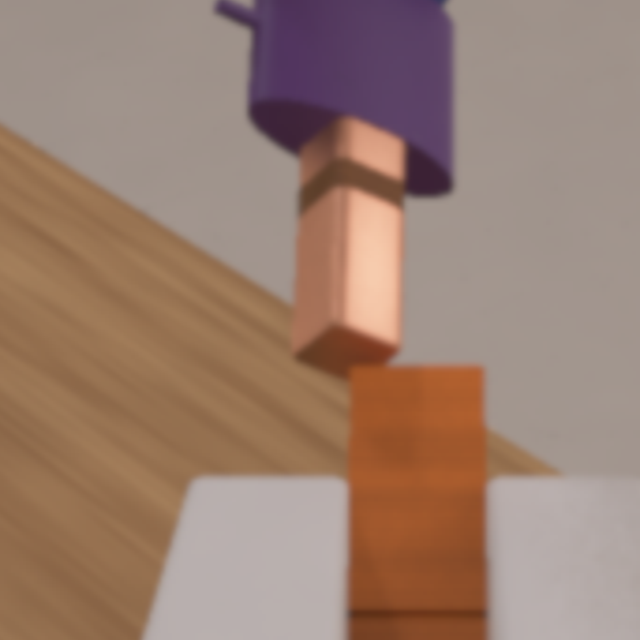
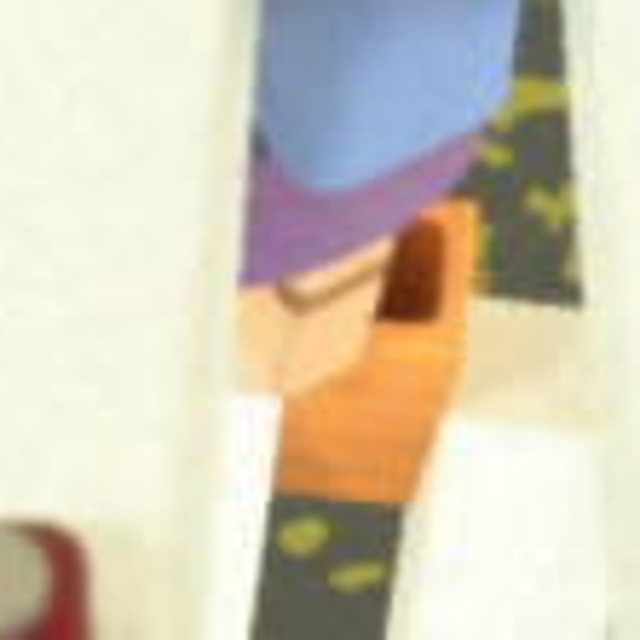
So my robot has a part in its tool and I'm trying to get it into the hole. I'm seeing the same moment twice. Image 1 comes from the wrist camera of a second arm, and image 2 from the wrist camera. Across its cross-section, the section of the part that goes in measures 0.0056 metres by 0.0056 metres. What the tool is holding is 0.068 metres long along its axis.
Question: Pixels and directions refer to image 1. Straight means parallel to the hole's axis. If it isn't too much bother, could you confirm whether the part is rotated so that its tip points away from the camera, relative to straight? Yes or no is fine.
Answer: No
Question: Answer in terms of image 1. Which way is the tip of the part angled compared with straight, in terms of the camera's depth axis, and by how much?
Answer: Toward the camera, 3°
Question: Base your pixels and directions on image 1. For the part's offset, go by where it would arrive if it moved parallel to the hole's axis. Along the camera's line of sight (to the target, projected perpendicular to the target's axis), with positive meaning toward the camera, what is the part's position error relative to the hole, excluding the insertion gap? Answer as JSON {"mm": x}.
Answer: {"mm": 4.3}
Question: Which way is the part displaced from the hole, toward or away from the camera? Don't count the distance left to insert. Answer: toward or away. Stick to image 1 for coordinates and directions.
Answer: toward
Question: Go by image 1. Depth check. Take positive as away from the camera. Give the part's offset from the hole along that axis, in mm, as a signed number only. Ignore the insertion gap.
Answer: -4.3
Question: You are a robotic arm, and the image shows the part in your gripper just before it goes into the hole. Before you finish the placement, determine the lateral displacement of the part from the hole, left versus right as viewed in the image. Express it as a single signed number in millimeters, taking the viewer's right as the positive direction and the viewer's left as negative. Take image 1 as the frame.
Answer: -4.5 mm
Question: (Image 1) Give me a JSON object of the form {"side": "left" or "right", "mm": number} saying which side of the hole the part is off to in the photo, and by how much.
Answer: {"side": "left", "mm": 4.5}
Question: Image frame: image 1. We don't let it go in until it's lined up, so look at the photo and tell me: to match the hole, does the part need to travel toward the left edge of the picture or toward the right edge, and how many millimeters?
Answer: Toward the right edge, 4.5 mm
